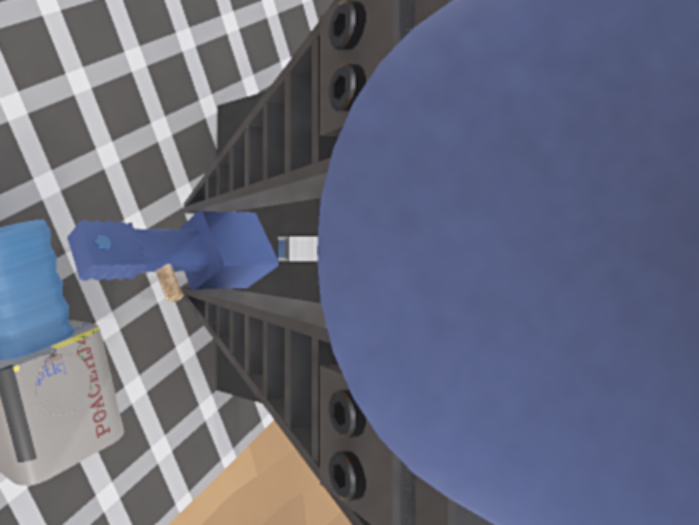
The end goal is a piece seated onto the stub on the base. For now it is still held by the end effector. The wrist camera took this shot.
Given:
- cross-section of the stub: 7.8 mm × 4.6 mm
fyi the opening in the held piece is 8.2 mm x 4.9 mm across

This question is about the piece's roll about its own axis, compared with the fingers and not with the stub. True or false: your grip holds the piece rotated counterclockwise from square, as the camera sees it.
True
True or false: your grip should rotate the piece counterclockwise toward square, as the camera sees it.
False
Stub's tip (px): x=281, y=248
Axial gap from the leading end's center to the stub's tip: 12.6 mm
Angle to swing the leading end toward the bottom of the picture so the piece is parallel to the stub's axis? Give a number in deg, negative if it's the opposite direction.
0
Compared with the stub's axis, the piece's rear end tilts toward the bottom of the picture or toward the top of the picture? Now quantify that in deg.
0 degrees
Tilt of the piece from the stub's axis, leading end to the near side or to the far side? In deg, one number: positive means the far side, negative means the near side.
0
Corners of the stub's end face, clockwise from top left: x=278, y=240, x=284, y=240, x=284, y=257, x=278, y=257
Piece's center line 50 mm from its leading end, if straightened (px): x=117, y=250
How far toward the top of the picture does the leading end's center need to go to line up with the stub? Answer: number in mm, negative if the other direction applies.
0.5
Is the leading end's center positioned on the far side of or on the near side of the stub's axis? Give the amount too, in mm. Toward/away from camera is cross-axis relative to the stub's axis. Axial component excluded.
Far side, 1.2 mm
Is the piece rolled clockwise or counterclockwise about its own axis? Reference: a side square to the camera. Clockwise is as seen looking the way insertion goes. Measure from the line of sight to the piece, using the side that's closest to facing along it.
Counterclockwise
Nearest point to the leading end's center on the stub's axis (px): x=253, y=248
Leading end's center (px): x=250, y=250
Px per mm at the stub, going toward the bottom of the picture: 3.1
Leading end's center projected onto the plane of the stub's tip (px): x=278, y=250
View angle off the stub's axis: 40 degrees
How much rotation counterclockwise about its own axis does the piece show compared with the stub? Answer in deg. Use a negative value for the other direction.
31
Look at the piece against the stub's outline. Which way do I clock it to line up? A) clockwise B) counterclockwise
A
